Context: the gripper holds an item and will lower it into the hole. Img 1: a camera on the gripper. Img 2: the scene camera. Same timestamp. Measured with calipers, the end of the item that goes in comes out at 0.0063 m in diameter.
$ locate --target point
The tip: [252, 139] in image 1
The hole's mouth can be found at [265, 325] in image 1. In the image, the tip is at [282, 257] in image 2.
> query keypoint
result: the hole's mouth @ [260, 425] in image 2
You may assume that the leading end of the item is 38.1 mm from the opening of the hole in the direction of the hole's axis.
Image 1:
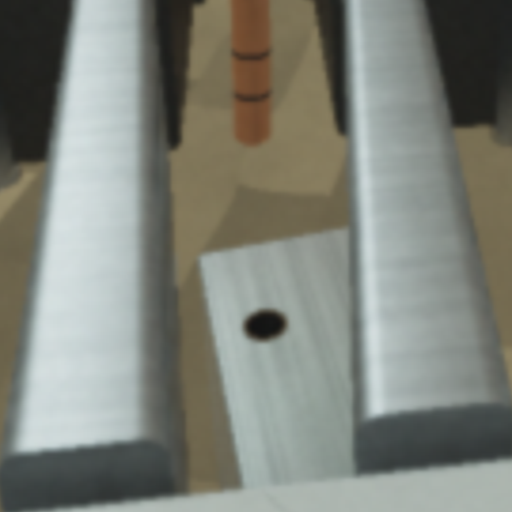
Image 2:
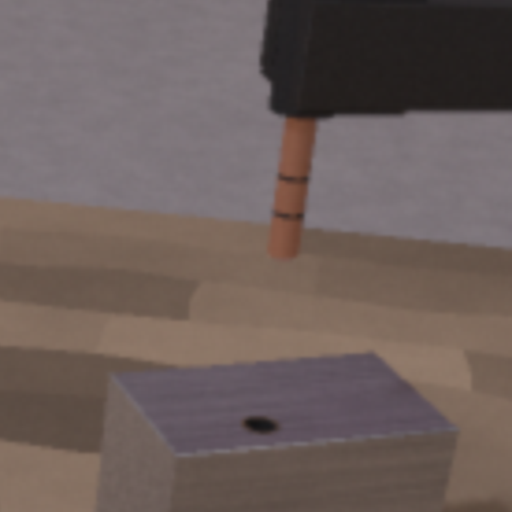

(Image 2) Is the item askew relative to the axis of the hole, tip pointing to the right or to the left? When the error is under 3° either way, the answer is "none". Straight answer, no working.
none
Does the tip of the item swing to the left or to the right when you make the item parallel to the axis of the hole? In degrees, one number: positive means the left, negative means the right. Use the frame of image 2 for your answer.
+1
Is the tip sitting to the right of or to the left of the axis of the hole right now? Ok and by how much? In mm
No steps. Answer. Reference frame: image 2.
0.8 mm left
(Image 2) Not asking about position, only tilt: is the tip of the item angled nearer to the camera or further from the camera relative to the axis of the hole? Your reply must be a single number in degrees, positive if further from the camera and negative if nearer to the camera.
-2
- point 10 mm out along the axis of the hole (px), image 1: [262, 279]
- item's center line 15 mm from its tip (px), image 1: [251, 59]
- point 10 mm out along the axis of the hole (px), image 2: [267, 382]
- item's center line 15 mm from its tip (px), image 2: [292, 185]
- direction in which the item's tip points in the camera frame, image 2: [-0.04, 0.86, 0.51]
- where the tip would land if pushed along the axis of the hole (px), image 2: [256, 425]
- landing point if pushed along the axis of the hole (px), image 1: [265, 321]
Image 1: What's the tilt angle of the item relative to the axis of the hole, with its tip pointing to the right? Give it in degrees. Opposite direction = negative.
-2
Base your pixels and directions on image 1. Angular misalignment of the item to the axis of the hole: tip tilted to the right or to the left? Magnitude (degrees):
2° left
